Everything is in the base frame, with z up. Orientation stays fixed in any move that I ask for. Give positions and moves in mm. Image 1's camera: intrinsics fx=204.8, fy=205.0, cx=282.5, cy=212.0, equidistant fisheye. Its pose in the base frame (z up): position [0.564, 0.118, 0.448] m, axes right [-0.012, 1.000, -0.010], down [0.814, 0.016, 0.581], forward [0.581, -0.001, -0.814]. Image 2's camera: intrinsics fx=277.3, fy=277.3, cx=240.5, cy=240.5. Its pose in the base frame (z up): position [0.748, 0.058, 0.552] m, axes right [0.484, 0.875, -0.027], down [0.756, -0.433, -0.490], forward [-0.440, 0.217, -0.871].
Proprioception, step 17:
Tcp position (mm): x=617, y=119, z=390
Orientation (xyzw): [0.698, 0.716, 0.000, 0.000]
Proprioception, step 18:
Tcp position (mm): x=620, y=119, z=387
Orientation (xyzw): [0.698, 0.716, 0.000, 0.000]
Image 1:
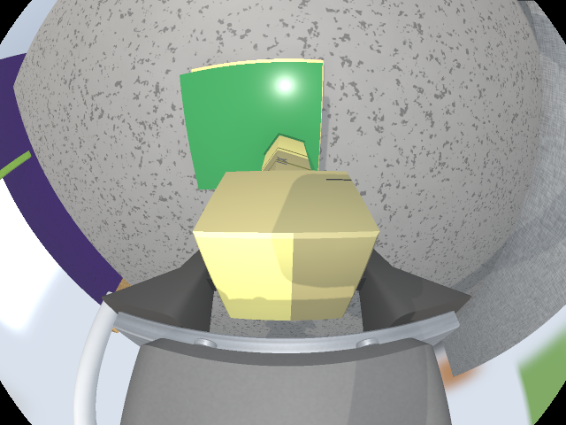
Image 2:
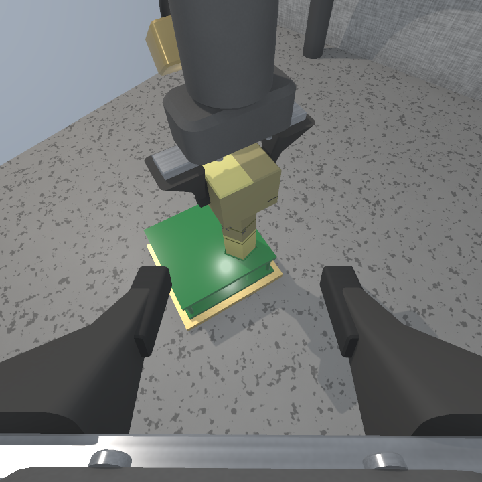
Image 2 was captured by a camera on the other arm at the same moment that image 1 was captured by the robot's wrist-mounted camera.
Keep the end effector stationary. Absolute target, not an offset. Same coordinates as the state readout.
x=620, y=119, z=387

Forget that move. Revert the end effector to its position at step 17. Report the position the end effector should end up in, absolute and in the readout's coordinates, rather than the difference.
x=617, y=119, z=390

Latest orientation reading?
[0.698, 0.716, 0.000, 0.000]

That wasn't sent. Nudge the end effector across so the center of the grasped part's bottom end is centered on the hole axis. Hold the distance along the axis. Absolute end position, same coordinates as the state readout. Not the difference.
x=620, y=119, z=387
